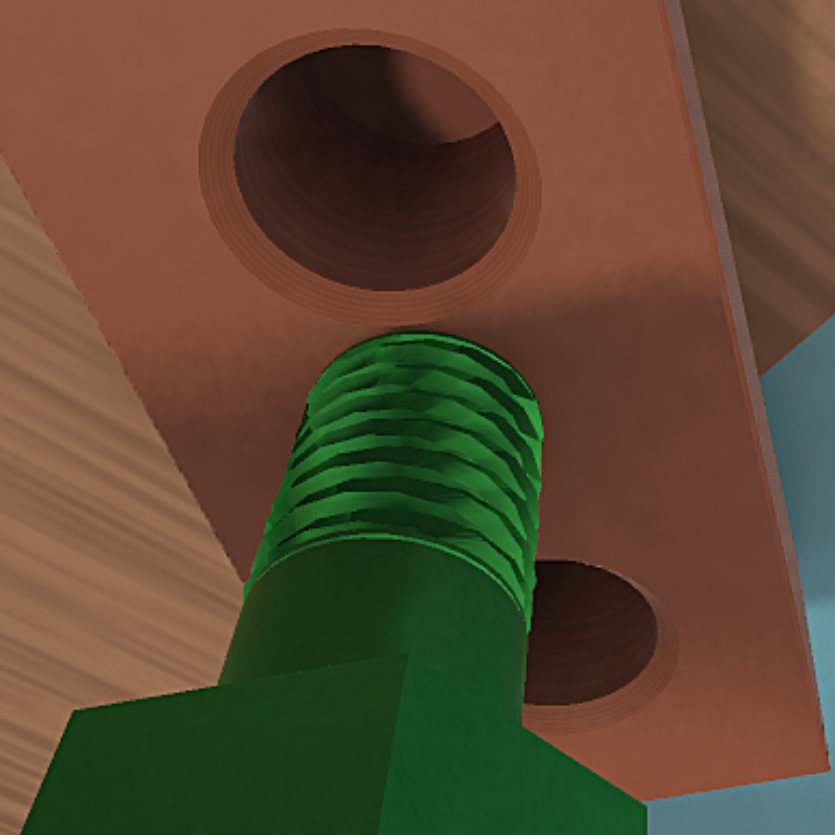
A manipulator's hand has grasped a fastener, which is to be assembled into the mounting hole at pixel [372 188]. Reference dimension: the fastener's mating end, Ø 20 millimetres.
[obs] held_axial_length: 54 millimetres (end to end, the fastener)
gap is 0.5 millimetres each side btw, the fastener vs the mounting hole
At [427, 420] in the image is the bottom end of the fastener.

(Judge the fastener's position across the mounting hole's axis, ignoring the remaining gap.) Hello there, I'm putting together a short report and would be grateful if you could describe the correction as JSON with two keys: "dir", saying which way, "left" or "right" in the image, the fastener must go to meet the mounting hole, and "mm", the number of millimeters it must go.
{"dir": "left", "mm": 8}
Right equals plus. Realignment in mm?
-8 mm
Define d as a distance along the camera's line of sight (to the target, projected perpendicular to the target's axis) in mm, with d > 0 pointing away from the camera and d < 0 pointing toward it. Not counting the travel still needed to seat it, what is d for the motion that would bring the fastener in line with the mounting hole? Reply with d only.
-20
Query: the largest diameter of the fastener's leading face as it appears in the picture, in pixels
220 px
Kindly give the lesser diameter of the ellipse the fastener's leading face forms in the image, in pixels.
167 px
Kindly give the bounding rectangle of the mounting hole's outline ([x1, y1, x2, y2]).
[226, 56, 513, 305]
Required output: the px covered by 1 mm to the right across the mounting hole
13.9
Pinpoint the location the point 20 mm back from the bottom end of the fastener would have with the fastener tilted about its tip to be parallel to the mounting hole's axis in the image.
[392, 598]
